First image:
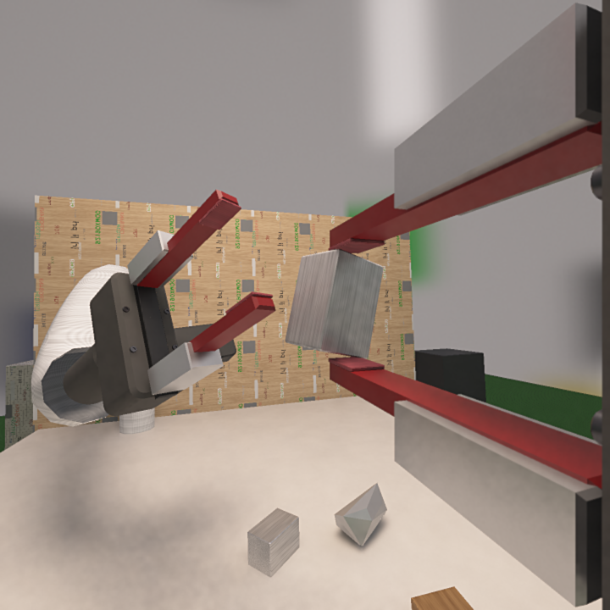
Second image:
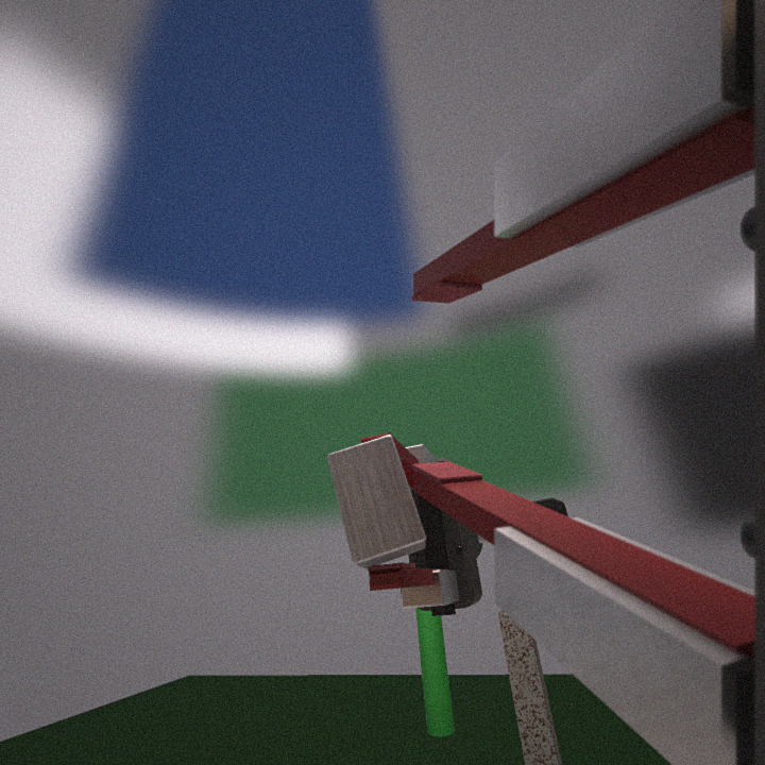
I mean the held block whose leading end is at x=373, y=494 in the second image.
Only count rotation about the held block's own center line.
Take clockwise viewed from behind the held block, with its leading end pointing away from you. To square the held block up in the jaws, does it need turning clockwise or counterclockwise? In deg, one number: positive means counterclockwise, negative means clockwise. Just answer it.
12
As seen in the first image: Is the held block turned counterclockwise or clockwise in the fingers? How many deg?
12° clockwise
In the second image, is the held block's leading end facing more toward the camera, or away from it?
toward
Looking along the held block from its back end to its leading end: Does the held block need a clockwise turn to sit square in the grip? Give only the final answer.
no
